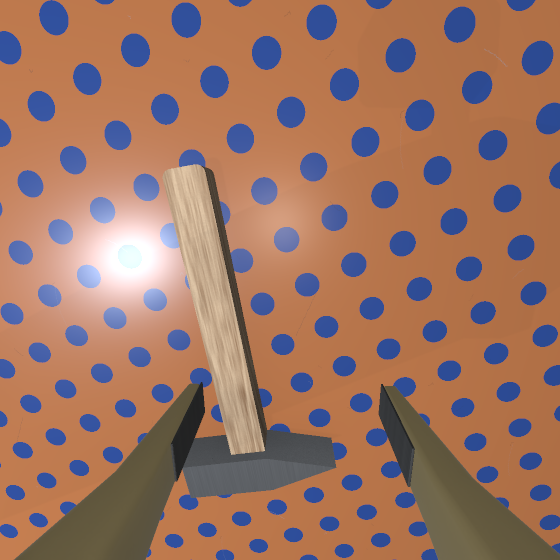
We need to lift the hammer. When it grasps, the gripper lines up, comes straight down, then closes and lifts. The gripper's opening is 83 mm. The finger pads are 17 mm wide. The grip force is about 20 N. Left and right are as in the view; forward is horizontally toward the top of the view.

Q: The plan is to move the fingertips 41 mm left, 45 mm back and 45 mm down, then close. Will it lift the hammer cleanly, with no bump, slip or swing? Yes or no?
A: Yes

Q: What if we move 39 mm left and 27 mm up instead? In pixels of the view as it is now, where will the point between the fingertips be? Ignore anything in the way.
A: (191, 439)

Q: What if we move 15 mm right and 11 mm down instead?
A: (320, 384)

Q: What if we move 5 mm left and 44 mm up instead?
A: (277, 479)

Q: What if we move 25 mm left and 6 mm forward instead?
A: (238, 386)

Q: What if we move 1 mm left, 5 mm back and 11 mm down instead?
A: (289, 394)

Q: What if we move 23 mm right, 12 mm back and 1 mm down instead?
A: (339, 418)

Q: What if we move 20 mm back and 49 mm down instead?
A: (290, 378)
